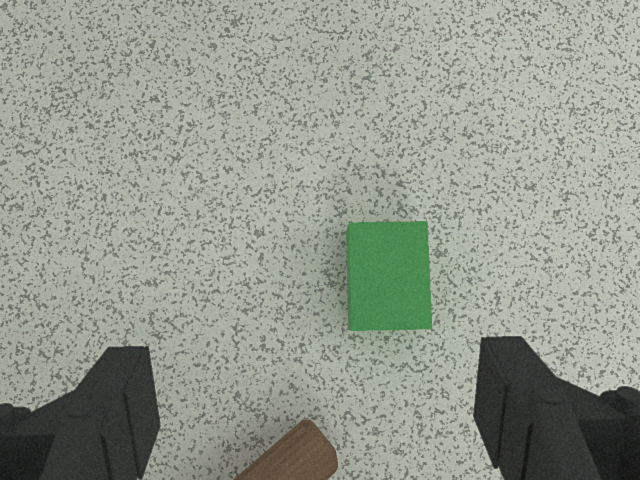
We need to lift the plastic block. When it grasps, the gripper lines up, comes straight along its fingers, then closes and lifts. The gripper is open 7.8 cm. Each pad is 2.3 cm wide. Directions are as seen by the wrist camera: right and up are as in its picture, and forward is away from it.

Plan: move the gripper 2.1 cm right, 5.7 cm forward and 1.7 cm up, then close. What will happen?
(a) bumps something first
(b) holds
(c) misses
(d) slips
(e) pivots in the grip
c
